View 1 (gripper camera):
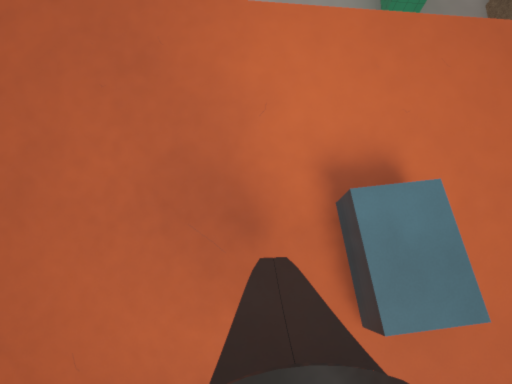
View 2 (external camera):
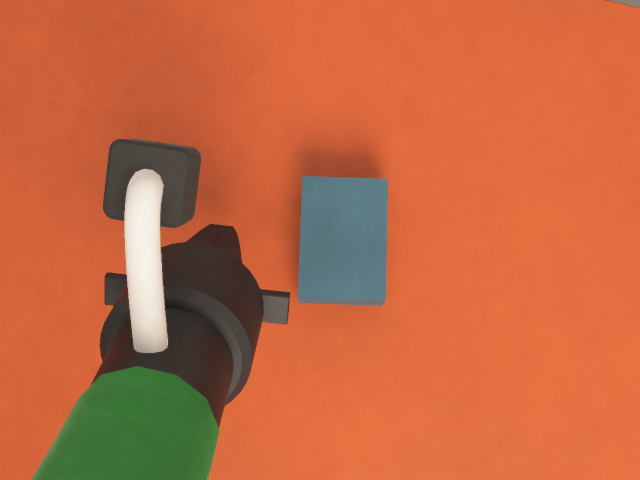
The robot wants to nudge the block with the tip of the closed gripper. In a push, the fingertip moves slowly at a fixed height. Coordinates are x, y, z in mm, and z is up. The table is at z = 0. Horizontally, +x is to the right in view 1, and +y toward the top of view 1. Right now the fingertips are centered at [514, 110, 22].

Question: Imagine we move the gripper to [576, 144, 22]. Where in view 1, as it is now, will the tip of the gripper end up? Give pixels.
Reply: [381, 207]

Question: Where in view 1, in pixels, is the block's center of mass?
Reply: [401, 253]

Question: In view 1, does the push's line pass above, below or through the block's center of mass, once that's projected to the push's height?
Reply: Above it

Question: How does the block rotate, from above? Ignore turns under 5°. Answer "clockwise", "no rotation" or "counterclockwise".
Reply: clockwise
